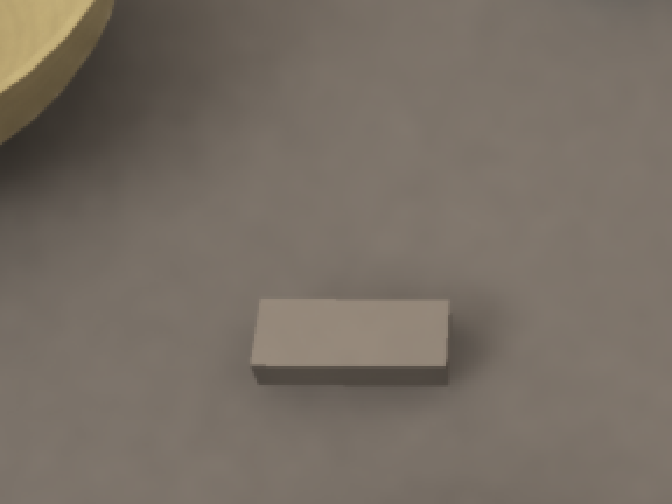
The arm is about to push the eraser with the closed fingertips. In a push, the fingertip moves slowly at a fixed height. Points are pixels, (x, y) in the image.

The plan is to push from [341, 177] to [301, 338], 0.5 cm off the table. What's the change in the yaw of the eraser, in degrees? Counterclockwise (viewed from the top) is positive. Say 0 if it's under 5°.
30

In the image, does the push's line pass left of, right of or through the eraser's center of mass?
Left of it

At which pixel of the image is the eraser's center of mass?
[354, 342]

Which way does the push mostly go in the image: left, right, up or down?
down
